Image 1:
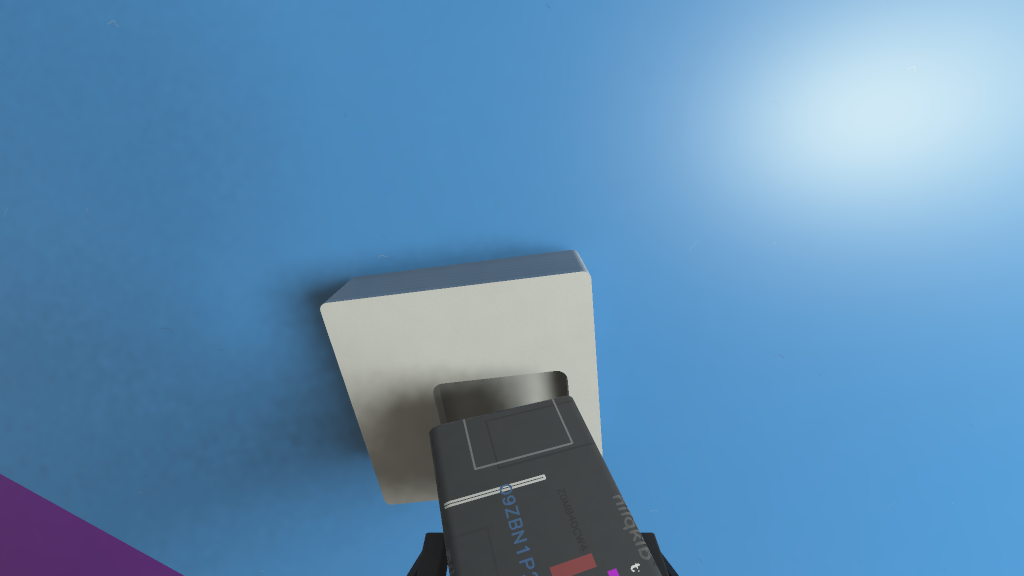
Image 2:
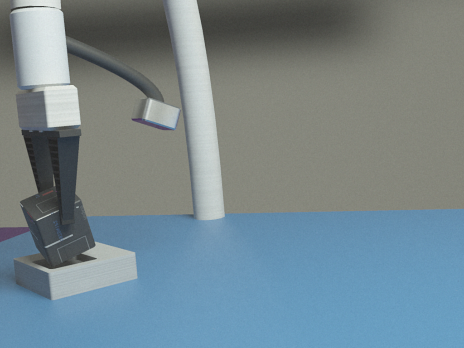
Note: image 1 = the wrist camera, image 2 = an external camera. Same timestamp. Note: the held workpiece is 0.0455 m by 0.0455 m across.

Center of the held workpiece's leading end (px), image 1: (502,449)
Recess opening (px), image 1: (507,431)
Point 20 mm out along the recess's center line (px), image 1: (506,475)
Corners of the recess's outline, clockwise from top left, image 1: (431,384), (566,369), (576,474), (455,486)
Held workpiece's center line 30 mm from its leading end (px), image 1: (530,545)
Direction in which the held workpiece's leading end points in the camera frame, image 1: [-0.29, -0.59, 0.75]
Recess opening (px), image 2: (64,260)
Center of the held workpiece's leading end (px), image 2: (65,246)
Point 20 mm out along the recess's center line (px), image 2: (62,239)
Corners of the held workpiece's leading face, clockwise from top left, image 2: (36,247), (78,227), (95,246), (52,267)
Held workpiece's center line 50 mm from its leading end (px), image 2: (50,203)
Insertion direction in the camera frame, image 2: [0.07, 0.99, 0.12]
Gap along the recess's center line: 12.3 mm
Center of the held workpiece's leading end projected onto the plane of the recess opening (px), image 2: (67,259)
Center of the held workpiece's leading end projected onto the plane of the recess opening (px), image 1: (503,424)

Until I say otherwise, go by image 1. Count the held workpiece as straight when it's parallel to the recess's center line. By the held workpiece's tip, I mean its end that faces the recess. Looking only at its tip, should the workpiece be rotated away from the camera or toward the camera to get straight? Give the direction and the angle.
Away from the camera, 16°

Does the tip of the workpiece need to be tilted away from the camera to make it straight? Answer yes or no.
yes

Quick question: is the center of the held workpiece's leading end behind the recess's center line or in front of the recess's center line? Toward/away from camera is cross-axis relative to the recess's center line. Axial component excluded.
In front

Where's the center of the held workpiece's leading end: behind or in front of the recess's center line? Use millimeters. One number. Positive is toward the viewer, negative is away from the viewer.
3.3

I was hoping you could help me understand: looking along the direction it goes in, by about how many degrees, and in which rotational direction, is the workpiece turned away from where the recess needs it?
7° clockwise

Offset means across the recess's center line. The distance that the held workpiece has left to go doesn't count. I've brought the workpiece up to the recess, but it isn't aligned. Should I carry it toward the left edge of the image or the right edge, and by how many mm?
The right edge, 1.7 mm

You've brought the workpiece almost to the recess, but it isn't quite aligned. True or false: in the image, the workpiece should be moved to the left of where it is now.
False

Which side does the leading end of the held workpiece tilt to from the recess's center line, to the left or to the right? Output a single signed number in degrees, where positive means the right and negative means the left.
-17

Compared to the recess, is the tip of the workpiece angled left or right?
Left.
